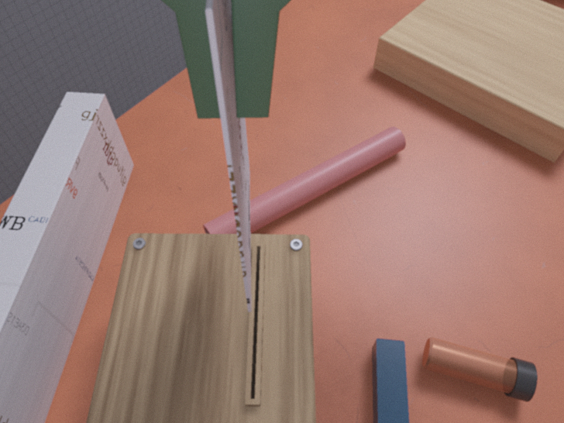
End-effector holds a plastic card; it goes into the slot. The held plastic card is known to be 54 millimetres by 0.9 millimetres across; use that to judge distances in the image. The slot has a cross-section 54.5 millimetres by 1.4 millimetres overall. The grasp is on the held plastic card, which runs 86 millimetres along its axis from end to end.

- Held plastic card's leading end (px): [249, 231]
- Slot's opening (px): [256, 314]
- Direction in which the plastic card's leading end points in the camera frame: [0.02, 0.65, 0.76]
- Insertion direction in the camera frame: [0.01, 0.57, 0.82]
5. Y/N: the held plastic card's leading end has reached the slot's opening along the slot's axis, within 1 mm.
No
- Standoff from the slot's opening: 32 mm
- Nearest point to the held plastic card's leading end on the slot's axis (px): [251, 274]
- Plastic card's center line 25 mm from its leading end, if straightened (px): [243, 183]
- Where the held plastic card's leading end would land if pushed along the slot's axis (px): [253, 276]
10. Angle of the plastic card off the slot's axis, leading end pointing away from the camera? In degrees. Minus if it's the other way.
-5
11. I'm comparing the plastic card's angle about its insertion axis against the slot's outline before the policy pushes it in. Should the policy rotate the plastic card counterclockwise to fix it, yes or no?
No.
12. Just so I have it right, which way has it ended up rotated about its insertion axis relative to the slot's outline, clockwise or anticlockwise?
Anticlockwise
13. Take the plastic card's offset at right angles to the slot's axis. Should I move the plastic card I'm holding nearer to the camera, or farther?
I should move it nearer.
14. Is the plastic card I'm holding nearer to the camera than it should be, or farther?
It's farther than it should be.
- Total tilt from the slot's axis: 5°
